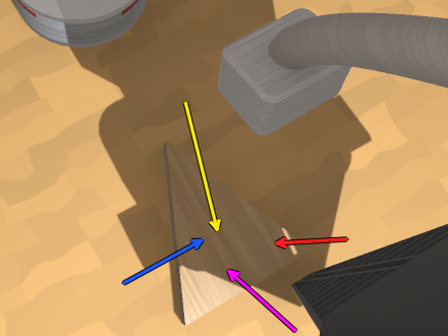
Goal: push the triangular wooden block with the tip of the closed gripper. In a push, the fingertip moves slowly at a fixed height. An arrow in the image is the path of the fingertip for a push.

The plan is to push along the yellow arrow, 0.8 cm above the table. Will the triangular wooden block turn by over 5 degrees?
Yes
